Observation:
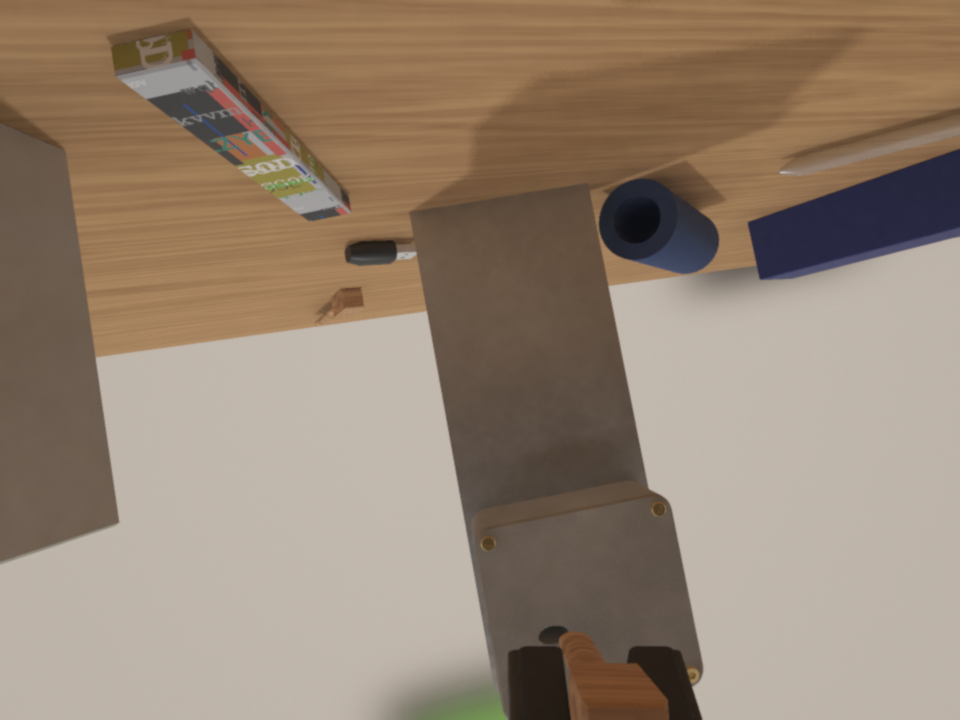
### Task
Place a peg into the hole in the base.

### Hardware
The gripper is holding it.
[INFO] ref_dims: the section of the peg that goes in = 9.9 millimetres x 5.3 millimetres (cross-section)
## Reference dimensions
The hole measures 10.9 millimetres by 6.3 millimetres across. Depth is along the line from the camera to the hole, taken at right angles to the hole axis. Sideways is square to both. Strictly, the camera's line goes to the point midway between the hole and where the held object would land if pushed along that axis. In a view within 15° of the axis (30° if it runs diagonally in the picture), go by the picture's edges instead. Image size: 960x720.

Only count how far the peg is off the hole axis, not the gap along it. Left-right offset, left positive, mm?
-5.7 mm

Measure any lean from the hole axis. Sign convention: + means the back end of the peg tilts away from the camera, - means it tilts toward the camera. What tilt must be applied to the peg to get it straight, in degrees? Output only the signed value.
+14

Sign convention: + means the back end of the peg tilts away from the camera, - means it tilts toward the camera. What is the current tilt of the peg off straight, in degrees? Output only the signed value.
-14

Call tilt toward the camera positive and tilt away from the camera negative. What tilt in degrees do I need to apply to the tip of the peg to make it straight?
+14°

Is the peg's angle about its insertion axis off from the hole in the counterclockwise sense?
No.

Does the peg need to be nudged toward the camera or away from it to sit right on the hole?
Away from it
